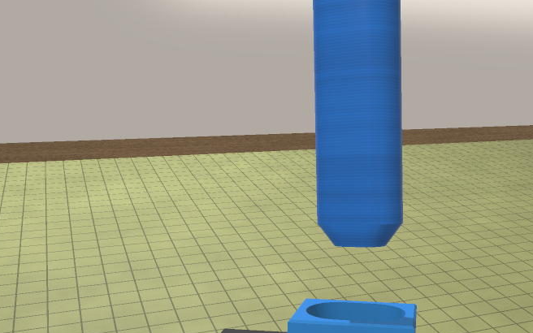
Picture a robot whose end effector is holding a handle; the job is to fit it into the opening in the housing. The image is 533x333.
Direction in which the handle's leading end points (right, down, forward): [0.01, 1.00, 0.07]
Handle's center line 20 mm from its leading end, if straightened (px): (363, 130)
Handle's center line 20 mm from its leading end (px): (358, 131)
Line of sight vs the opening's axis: 75°
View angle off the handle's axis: 85°
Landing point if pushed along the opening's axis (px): (358, 306)
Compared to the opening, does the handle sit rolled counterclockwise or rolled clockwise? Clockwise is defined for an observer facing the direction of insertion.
Clockwise
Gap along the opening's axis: 11.0 mm
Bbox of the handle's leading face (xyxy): [334, 243, 385, 247]
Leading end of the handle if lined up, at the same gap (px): (357, 248)
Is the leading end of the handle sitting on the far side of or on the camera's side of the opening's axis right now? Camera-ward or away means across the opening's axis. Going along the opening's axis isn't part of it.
Far side
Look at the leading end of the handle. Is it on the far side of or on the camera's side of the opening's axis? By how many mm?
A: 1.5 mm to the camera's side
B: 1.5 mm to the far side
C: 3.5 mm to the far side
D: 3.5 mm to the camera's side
C
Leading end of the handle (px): (360, 245)
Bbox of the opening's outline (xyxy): [306, 302, 405, 321]
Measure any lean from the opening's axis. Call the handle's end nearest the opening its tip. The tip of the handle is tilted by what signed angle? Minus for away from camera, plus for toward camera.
+4°
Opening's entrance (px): (355, 311)
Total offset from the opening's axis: 3.6 mm
